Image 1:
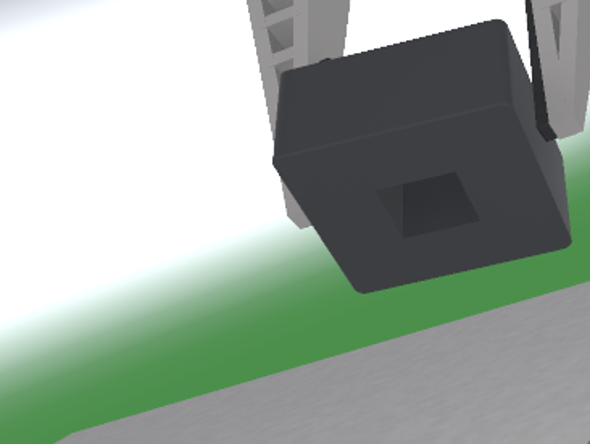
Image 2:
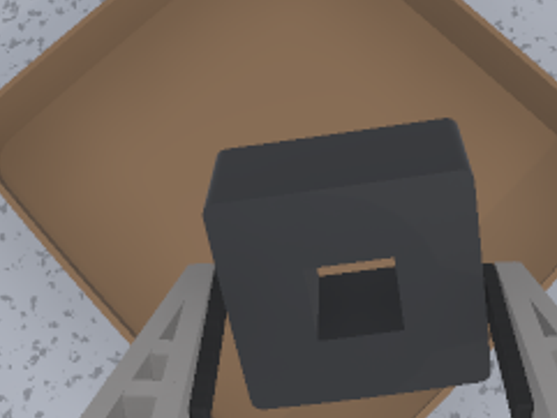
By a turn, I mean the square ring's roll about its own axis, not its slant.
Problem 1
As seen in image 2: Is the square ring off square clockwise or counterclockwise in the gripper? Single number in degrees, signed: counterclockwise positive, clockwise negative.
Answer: 9
